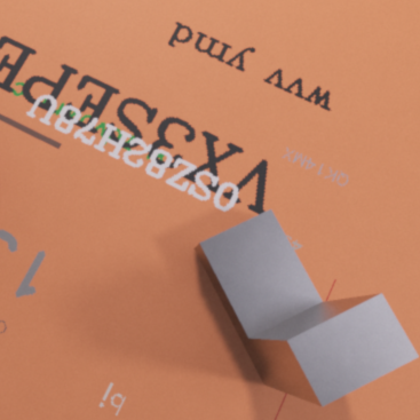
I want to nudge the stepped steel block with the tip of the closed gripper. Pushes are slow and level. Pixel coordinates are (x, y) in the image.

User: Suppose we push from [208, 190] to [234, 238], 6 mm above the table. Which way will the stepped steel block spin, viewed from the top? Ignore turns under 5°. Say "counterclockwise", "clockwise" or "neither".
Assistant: neither
